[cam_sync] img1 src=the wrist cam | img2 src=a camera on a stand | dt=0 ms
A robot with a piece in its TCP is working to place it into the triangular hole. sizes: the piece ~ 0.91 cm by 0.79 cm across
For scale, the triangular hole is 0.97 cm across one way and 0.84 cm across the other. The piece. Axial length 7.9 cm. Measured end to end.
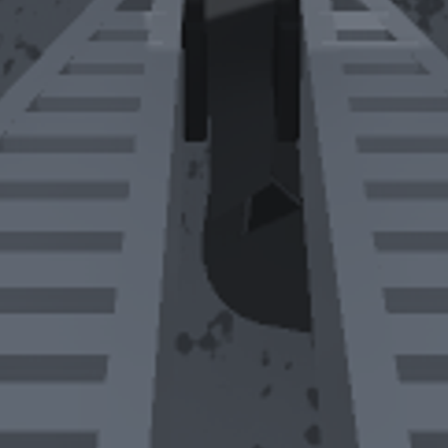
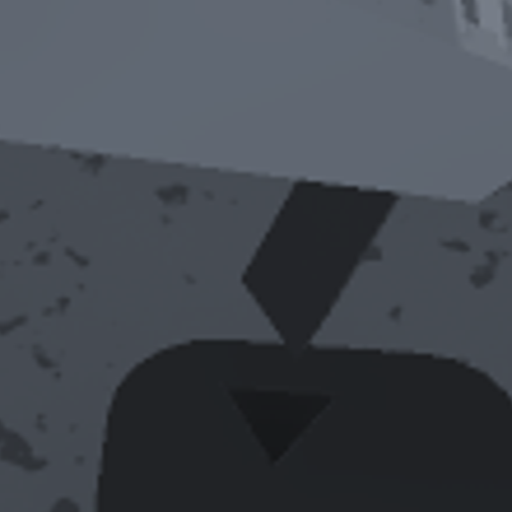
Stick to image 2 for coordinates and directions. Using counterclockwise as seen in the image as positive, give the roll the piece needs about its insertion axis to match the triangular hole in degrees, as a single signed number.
-9.5
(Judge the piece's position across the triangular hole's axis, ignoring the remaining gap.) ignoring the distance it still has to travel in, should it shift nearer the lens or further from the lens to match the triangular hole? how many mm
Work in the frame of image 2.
nearer the lens, 5 mm
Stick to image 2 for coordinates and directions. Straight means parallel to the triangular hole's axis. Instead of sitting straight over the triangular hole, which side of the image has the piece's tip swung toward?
Left
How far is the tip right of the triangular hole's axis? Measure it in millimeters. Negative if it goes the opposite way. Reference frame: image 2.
1
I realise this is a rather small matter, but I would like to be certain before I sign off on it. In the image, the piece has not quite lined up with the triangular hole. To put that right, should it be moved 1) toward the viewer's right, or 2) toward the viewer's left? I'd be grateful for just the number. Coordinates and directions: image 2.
2
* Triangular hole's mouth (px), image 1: [266, 198]
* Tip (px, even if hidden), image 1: [230, 186]
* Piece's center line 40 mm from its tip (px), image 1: [231, 31]
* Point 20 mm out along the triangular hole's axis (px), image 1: [262, 192]
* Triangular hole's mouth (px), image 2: [278, 414]
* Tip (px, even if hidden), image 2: [290, 316]
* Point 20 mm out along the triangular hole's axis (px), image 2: [282, 256]
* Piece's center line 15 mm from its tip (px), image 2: [355, 206]
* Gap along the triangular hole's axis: 7 mm
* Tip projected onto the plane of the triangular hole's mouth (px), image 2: [288, 373]
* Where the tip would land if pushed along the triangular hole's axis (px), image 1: [233, 189]
